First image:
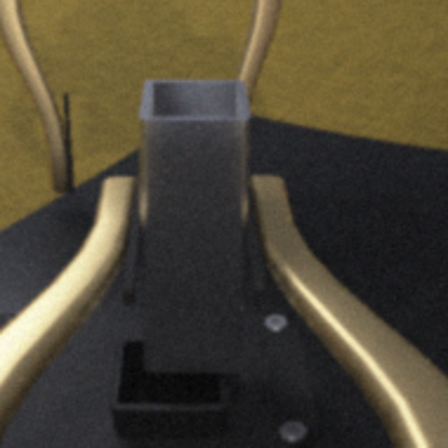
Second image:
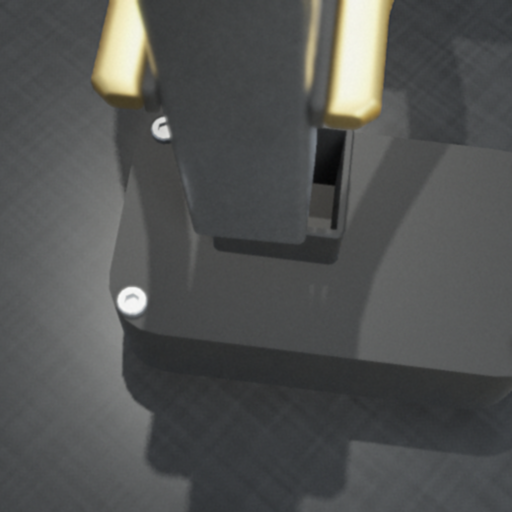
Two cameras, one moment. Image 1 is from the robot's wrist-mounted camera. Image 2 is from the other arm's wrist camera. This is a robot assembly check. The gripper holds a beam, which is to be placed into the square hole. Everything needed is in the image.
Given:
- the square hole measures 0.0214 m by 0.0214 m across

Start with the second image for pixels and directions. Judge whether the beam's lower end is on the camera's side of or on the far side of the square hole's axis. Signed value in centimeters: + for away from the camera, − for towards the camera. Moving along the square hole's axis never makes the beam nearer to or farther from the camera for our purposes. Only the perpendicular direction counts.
-0.58
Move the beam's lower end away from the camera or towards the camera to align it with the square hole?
Away
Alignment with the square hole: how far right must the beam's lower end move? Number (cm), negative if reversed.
0.51
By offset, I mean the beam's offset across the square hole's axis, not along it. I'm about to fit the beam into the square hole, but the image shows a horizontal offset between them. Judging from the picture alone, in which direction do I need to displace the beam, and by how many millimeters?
Right, 5.1 mm.
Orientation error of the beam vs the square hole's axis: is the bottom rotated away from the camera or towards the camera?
Away
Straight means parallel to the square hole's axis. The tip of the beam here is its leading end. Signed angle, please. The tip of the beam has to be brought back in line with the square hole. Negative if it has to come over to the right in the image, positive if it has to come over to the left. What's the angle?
4°
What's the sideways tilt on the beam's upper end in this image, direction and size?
Left, 4°
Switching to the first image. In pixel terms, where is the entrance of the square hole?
(169, 371)
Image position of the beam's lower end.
(191, 344)
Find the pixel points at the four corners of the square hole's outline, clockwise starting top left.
(123, 340), (217, 338), (221, 402), (116, 404)
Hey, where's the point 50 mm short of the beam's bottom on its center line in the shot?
(194, 164)
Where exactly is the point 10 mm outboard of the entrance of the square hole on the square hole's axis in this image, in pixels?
(166, 342)
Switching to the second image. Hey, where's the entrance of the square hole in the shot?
(284, 172)
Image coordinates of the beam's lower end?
(255, 189)
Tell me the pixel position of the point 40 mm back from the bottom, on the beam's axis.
(242, 43)
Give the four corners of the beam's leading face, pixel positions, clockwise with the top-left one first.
(208, 135), (316, 145), (304, 244), (192, 234)
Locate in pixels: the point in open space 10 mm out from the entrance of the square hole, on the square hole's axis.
(288, 141)
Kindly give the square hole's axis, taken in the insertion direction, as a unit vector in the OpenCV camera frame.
[-0.03, 0.34, 0.94]
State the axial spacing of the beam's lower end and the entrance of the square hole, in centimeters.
0.29 cm
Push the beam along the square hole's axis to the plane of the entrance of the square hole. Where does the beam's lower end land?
(254, 197)
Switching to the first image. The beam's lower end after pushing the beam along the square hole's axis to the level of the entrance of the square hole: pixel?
(192, 352)
